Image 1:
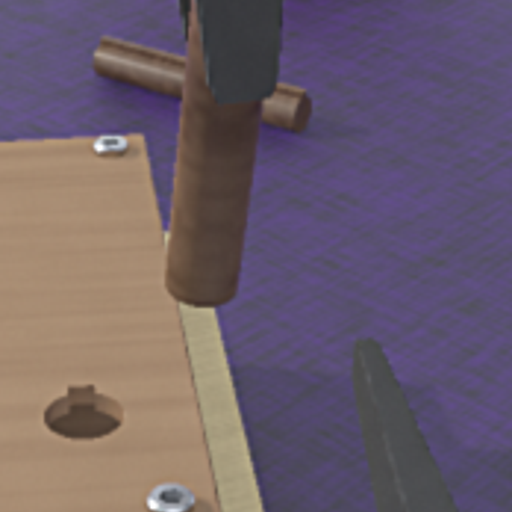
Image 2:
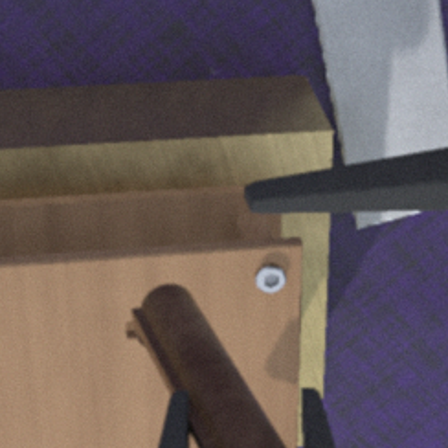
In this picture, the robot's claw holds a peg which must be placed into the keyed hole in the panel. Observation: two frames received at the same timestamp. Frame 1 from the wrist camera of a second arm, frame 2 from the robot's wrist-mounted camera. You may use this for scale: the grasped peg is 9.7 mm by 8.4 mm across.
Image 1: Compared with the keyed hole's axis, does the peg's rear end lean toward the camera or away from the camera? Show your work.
If it were straight, the peg would be seen about 59° from end-on
It's seen about 50° from end-on
Its rear end leans 59 - 50 = 9° toward the camera, so its tip points away from the camera
So: toward

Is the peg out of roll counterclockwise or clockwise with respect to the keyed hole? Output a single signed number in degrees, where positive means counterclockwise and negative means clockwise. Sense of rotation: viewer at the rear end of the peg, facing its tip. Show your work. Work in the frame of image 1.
Across its tip, its midline runs from (164, 284) to (237, 282)
Matched to the keyed hole, that would run from (164, 283) to (237, 283)
So it's rolled about 1° counterclockwise
So: 1

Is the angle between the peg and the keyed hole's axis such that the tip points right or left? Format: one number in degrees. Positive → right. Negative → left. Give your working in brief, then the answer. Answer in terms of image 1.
Tip at (201, 283)
20 mm back along its center line: (218, 135)
If it were straight, that would be at (202, 120)
The difference has a component of 14.8 px right
At about 9.52 px/mm, that's 14.8 / 9.52 = 1.6 mm
Its rear end leans asin(1.6 / 20) = 5° that way, so its tip points left
So: -5

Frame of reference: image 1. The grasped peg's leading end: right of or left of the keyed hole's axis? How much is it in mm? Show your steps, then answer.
Tip at (201, 283), keyed hole at (84, 415)
Gap along the axis ≈ 16.8 mm
Pushed straight in, it lands at (200, 406)
Its miss has a component of 116.4 px right
Scale that way ≈ 8.46 px/mm
Offset = 116.4 / 8.46 = 13.8 mm
So: right, 13.8 mm

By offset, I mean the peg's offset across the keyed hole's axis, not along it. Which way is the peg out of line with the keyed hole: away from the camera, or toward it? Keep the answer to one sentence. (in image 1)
It is out of line away from the camera.
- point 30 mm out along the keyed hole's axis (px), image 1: (74, 187)
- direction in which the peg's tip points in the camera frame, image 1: [-0.07, 0.73, 0.68]
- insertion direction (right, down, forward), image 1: [0.01, 0.83, 0.56]
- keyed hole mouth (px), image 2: (162, 327)
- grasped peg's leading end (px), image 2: (167, 308)
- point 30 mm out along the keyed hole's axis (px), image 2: (182, 434)
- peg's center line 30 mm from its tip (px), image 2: (225, 408)
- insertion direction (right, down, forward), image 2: [-0.18, -0.58, 0.80]
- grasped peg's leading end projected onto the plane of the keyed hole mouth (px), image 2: (157, 254)

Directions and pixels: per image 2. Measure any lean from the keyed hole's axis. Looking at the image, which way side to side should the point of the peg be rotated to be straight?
Right

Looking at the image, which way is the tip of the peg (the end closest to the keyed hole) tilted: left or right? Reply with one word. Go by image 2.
left
